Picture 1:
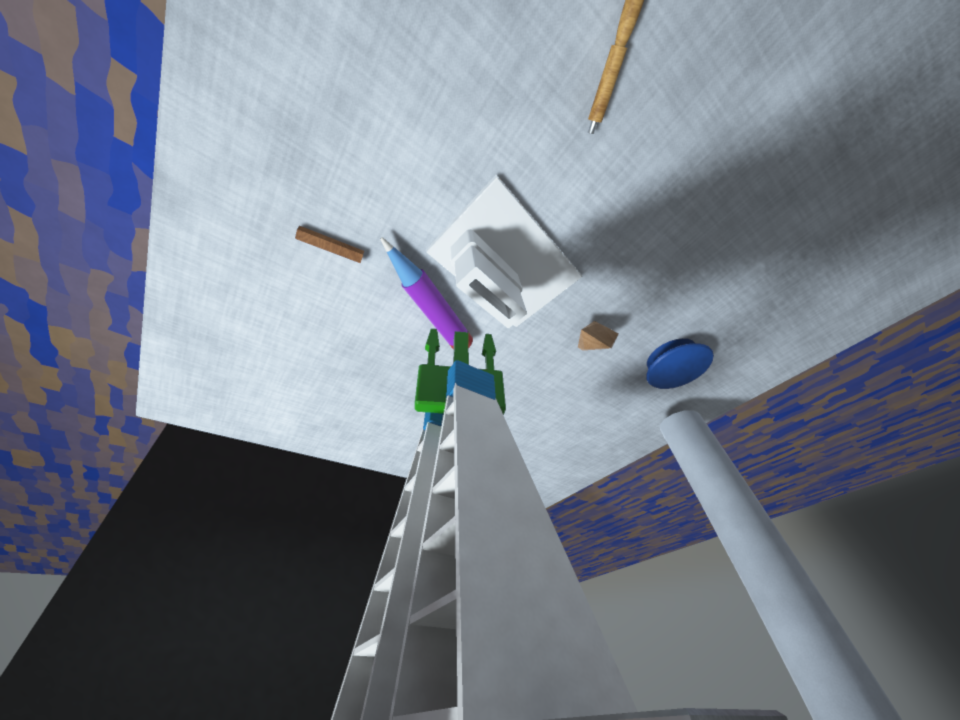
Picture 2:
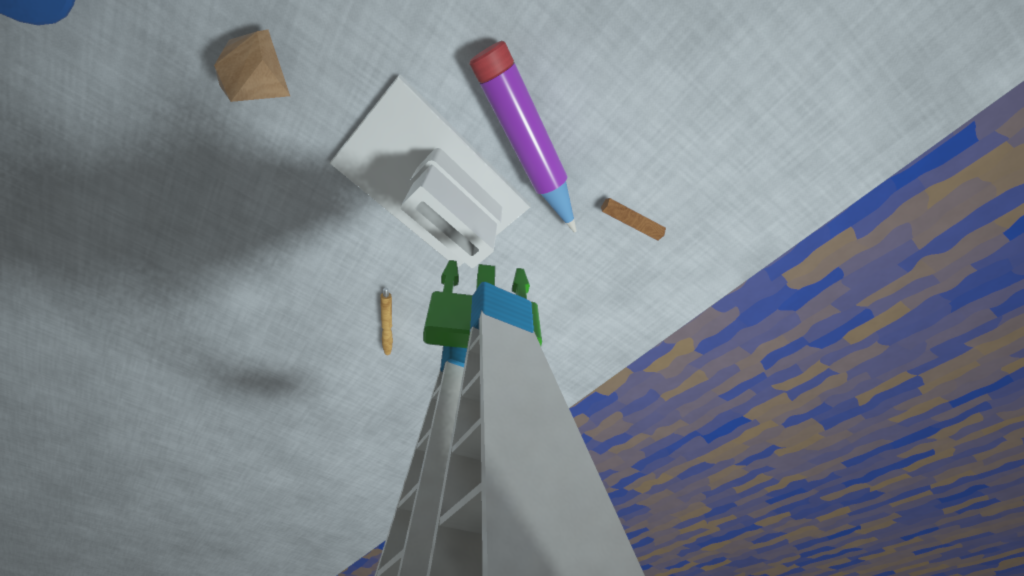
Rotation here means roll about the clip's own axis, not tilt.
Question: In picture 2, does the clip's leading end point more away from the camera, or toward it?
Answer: Away
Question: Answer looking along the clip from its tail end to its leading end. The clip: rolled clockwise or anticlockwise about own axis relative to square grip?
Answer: Anticlockwise
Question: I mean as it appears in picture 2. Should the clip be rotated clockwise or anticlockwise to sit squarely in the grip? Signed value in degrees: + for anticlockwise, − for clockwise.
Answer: -22
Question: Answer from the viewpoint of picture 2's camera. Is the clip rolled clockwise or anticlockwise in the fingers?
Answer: Anticlockwise
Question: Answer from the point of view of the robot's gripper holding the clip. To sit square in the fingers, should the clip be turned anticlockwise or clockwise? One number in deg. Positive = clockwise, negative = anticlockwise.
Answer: +22
